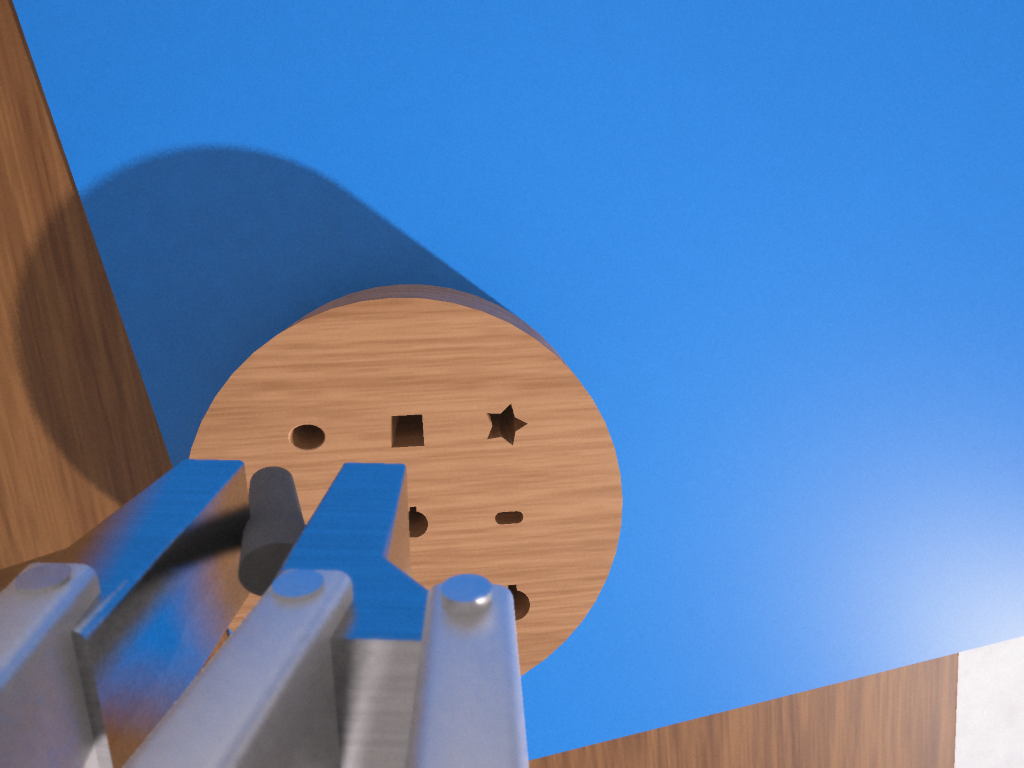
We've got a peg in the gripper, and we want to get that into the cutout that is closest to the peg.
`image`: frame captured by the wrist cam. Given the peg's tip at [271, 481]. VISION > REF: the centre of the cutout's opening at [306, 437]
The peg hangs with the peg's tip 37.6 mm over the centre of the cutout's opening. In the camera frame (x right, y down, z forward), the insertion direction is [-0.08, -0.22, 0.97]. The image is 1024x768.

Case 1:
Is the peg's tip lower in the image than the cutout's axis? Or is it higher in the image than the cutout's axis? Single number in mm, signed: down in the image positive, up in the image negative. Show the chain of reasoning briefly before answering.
Leading end at [271, 481], cutout at [306, 437]
Gap along the axis ≈ 37.6 mm
Pushed straight in, it lands at [305, 430]
Its miss has a component of 6.7 px up in the image
Scale that way ≈ 3.96 px/mm
Offset = 6.7 / 3.96 = 1.7 mm
Answer: -1.7
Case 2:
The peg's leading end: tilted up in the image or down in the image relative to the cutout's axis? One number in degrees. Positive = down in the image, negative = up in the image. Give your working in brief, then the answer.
Leading end at [271, 481]
50 mm back along its center line: [274, 532]
If it were straight, that would be at [189, 605]
The difference has a component of 62.6 px up in the image
At about 6.89 px/mm, that's 62.6 / 6.89 = 9.1 mm
Its back end leans asin(9.1 / 50) = 10° that way, so its leading end points down in the image
Answer: 10
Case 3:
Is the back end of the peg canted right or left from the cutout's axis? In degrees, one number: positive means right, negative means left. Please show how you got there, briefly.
Leading end at [271, 481]
50 mm back along its center line: [274, 532]
If it were straight, that would be at [189, 605]
The difference has a component of 86.1 px right
At about 7.62 px/mm, that's 86.1 / 7.62 = 11.3 mm
Its back end leans asin(11.3 / 50) = 13° that way, so its leading end points left
Answer: 13
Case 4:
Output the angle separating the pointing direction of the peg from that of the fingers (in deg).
26°
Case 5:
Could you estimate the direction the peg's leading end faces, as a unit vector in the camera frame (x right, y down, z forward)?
[-0.30, -0.03, 0.95]
